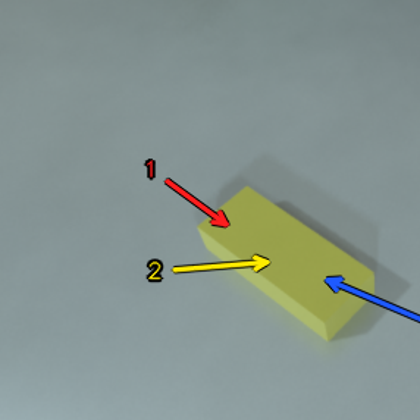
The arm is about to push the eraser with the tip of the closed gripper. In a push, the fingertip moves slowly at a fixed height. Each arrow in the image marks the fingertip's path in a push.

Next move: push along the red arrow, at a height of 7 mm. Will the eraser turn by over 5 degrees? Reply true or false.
false
